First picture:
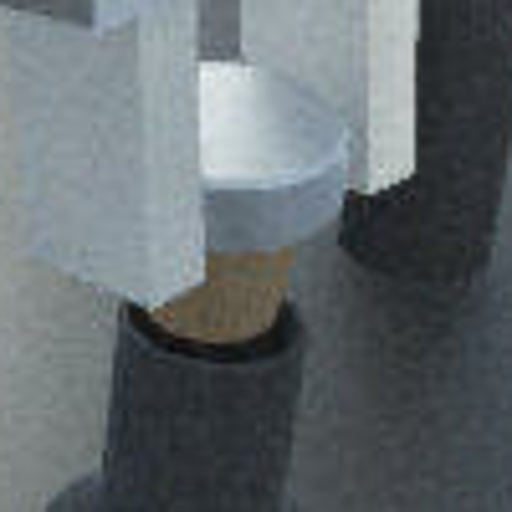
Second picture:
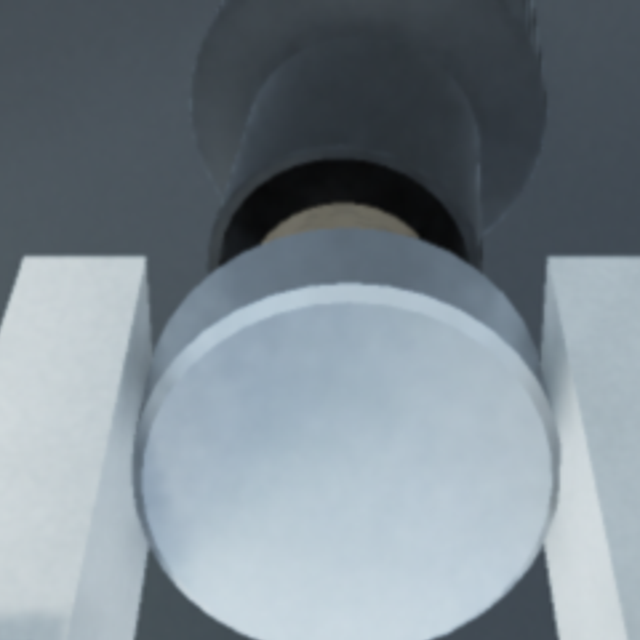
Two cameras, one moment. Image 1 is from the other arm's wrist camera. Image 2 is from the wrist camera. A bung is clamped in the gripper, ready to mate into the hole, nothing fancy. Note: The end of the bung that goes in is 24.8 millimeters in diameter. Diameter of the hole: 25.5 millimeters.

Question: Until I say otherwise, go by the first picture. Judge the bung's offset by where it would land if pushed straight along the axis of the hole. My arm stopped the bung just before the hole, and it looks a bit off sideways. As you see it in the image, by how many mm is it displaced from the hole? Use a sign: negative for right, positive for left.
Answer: +0.8 mm
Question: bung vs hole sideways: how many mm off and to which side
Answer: 0.8 mm, left
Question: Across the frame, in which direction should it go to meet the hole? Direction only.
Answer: right
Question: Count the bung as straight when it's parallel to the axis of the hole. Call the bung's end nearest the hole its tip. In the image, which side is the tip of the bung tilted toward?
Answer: Right
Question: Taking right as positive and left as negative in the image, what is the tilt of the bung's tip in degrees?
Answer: 2°
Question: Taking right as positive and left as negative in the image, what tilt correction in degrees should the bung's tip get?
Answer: -2°
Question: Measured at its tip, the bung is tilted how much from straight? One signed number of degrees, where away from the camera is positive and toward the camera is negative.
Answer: +5°
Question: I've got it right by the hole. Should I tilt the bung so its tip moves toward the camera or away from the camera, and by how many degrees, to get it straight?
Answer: Tip toward the camera, 5°
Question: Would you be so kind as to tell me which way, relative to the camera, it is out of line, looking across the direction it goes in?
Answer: Away from the camera
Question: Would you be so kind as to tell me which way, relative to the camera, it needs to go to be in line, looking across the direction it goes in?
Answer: Toward the camera
